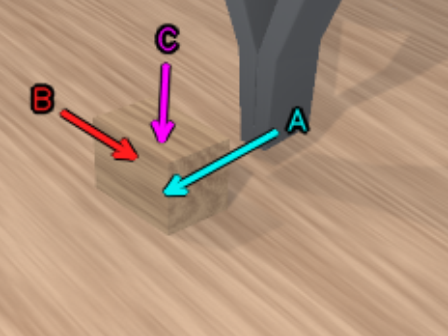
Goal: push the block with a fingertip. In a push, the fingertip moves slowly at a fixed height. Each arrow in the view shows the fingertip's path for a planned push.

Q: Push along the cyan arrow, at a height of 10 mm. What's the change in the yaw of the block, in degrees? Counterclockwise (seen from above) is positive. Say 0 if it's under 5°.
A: -61
